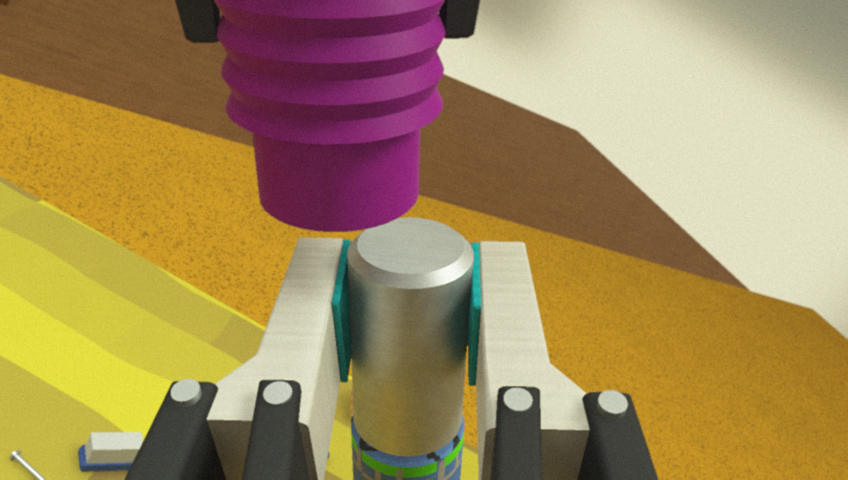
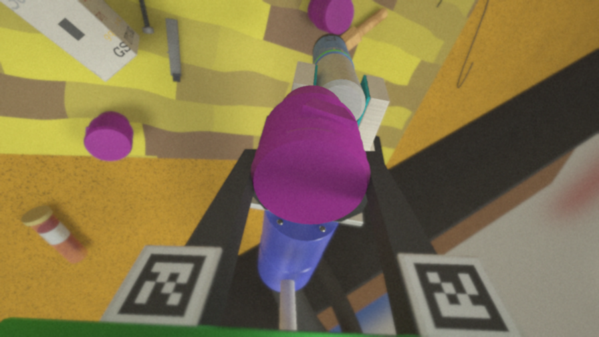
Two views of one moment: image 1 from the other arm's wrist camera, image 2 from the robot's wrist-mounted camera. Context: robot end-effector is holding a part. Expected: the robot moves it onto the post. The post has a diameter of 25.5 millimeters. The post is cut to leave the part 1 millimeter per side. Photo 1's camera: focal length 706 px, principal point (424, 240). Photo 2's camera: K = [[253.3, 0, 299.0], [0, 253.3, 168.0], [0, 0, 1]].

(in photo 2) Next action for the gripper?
Shift the part 13.5 mm to the right and 2.0 mm away from the viewer. Then slide it straight on.
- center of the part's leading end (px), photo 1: (339, 193)
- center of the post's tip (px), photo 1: (410, 243)
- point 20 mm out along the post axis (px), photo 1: (412, 152)
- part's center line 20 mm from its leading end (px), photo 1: (335, 90)
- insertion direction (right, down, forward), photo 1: [-0.02, 0.86, 0.52]
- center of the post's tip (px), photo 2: (339, 106)
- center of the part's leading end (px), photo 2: (311, 117)
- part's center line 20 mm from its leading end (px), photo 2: (310, 141)
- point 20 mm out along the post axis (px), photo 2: (343, 127)
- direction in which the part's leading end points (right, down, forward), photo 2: [0.05, -0.62, 0.78]
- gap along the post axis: 12.0 mm
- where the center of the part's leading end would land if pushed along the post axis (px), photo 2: (311, 106)
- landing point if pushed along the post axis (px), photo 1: (342, 247)
